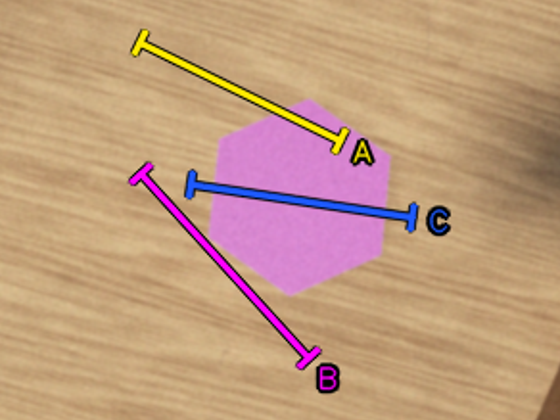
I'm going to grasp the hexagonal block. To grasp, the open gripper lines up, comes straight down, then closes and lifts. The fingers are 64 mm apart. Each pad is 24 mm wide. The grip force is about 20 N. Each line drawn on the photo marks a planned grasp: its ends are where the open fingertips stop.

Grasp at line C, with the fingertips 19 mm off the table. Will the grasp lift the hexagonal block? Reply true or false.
true
